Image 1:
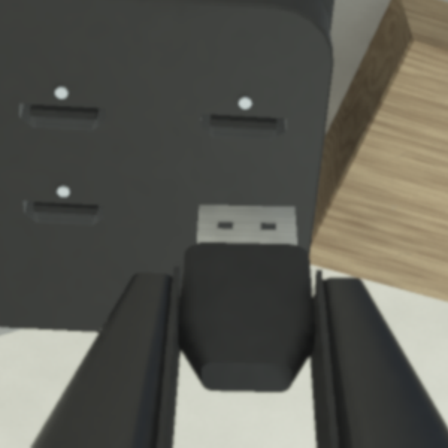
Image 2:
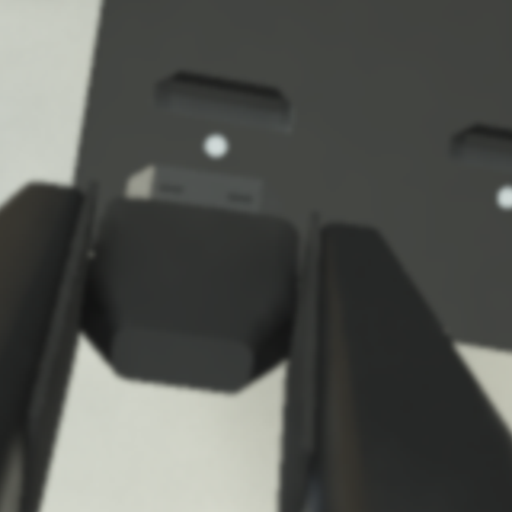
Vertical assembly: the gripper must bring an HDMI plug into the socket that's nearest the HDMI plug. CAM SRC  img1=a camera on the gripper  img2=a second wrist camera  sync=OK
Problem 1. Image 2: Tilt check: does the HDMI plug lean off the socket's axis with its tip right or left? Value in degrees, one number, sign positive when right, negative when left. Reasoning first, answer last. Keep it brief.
Tip at [205, 192]
20 mm back along its center line: [188, 310]
If it were straight, that would be at [188, 310]
The difference has a component of 0.0 px left
At about 12.25 px/mm, that's 0.0 / 12.25 = 0.0 mm
Its tail end leans asin(0.0 / 20) = 0° that way
So: 0
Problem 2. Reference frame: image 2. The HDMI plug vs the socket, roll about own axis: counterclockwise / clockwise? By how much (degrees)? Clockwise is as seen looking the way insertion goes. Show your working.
Across its tip, its midline runs from [129, 182] to [281, 203]
Matched to the socket, that would run from [129, 179] to [281, 205]
So it's rolled about 2° counterclockwise
So: 2° counterclockwise
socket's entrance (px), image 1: [243, 127]
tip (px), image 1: [246, 216]
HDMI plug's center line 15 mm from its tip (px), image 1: [246, 297]
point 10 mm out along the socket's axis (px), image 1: [242, 167]
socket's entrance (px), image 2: [224, 99]
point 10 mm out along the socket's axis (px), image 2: [218, 145]
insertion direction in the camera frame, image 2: [0.03, -0.36, 0.93]
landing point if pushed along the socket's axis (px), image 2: [219, 94]
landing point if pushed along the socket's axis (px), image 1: [246, 130]
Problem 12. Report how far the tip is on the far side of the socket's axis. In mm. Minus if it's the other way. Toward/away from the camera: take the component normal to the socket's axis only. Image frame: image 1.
0.5
